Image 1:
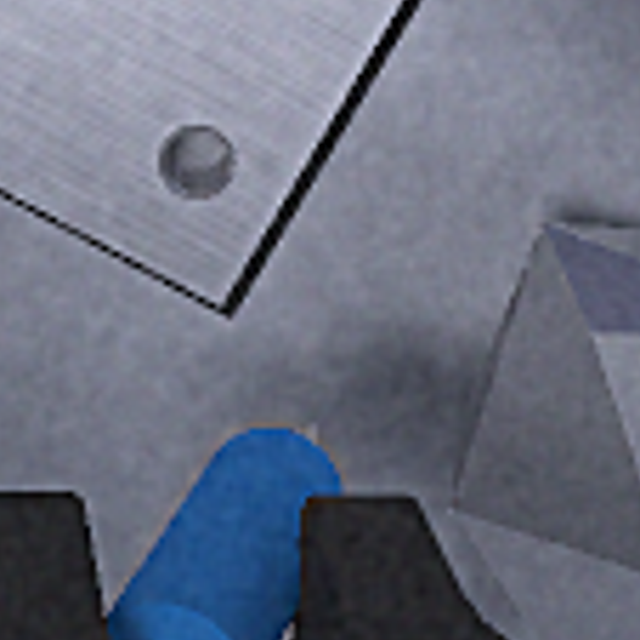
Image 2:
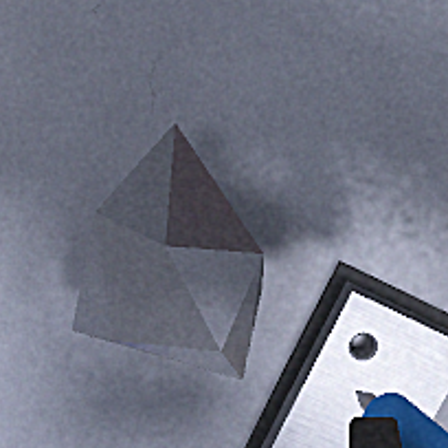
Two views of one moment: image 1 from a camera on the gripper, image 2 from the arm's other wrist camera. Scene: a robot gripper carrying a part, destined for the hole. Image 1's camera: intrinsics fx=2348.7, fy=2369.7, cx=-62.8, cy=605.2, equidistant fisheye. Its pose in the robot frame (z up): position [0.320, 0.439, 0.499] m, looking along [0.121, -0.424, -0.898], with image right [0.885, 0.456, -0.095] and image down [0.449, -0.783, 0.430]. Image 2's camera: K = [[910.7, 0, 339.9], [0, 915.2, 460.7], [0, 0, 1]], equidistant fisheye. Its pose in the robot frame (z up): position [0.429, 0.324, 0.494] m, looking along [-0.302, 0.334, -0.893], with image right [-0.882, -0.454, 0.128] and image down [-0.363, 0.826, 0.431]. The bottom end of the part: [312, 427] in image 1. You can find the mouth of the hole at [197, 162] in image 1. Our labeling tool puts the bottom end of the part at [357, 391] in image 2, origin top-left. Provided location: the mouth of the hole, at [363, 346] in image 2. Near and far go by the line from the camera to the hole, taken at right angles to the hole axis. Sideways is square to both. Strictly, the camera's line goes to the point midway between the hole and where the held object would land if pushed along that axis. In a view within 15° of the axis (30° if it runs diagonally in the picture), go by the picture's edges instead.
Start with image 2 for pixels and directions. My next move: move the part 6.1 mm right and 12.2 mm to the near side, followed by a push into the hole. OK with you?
Not yet. That move goes the wrong way. Swing the part's rear end 13 degrees left and 6 degrees to the near side, pivoting on its tip. Move the part 6.1 mm right and 12.2 mm to the far side. Then guide it straight in.
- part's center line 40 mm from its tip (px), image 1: [208, 608]
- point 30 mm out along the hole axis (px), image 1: [199, 239]
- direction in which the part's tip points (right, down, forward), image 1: [0.34, -0.40, 0.85]
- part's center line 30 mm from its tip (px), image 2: [413, 442]
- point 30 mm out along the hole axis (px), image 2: [380, 383]
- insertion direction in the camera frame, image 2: [-0.13, -0.43, 0.89]
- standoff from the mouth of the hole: 57.5 mm
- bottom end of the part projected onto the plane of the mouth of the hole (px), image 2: [328, 319]
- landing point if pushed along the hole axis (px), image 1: [285, 242]
